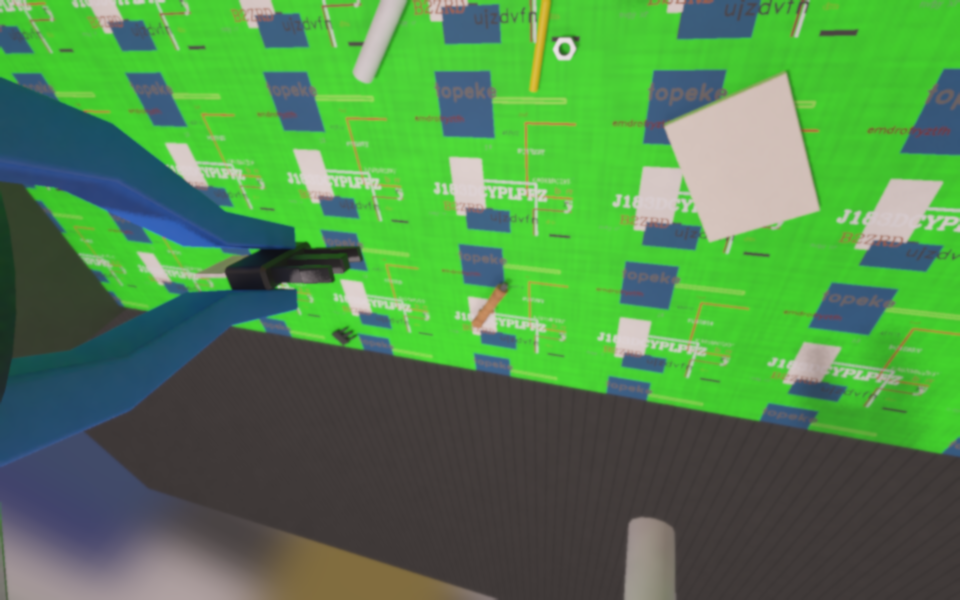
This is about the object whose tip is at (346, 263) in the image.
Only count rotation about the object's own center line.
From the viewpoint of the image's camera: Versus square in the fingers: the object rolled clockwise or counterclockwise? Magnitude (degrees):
22° counterclockwise

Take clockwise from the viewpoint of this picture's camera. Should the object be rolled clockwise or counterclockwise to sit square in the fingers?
clockwise

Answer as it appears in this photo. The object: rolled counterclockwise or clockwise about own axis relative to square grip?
counterclockwise
